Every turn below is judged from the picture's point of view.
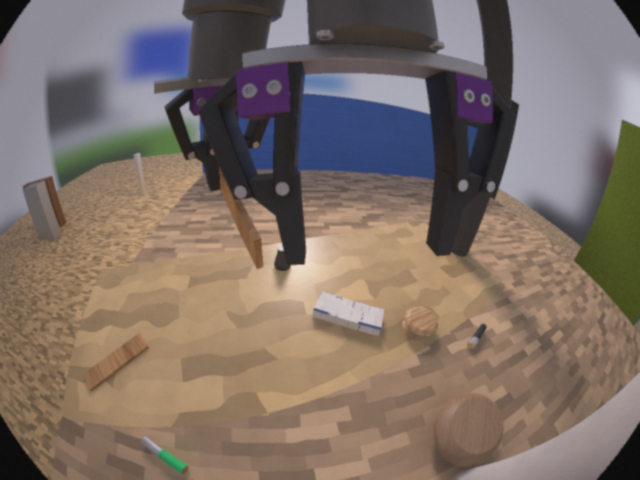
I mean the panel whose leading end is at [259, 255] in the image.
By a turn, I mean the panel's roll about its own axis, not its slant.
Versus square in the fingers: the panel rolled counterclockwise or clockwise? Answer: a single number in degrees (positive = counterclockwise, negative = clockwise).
5
